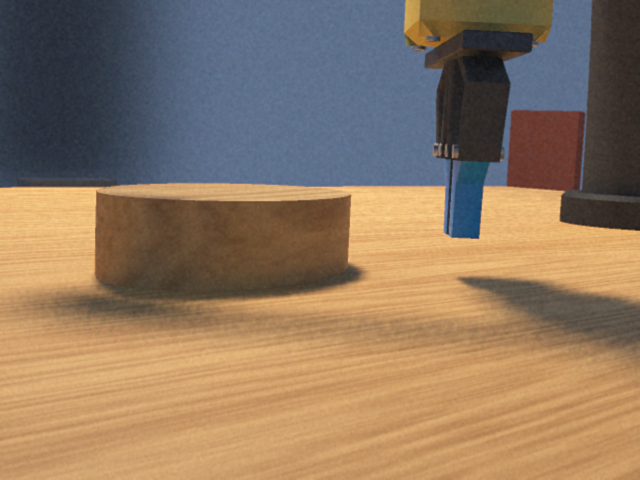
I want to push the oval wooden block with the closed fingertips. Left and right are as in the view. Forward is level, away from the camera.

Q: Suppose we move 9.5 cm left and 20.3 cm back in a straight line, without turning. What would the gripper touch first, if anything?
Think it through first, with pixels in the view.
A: Path of the gripper's tip: (460, 235) to (16, 341)
Height above the table: 1.5 cm to 1.5 cm
Nothing is in the way.
Answer: Nothing
